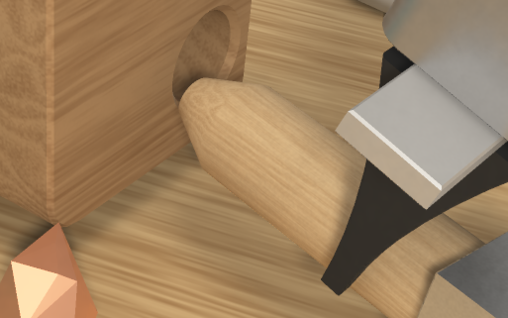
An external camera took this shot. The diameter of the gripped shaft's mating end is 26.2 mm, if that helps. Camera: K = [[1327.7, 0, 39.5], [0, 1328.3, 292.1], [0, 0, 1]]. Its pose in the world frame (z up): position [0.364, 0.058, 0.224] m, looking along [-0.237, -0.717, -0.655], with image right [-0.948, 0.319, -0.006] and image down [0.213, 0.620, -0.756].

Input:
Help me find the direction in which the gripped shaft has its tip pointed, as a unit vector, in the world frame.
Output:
[0.33, -0.94, 0.11]
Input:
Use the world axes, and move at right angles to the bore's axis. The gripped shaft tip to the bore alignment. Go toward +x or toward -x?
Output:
-x
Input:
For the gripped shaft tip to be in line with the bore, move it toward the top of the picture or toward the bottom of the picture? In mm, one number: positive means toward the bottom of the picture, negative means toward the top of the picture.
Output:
-10
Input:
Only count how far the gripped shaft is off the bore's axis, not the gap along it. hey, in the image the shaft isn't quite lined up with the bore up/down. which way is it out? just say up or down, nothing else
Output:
down
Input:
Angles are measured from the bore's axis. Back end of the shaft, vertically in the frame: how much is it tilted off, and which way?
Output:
11°, down
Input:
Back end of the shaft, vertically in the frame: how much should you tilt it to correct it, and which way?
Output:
11°, up
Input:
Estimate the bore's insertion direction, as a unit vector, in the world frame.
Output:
[0.49, -0.87, 0.00]
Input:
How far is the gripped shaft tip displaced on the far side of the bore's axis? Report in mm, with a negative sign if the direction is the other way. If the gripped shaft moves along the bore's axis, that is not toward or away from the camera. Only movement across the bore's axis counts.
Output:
-15
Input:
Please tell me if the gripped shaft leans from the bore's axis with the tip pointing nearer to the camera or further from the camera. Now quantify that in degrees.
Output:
Further, 4°
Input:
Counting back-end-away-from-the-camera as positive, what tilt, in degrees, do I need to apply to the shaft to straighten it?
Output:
4 degrees
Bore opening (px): [207, 59]
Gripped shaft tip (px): [195, 97]
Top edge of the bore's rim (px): [227, 13]
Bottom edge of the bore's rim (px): [186, 105]
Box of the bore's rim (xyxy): [177, 12, 236, 106]
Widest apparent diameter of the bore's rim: 100 px
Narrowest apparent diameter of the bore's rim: 47 px
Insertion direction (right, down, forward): [-0.74, -0.43, 0.51]
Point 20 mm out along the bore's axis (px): [268, 86]
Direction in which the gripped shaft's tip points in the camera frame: [-0.62, -0.59, 0.52]
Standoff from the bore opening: 10 mm
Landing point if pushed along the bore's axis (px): [165, 84]
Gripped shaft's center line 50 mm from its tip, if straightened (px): [364, 173]
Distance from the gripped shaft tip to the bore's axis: 18 mm
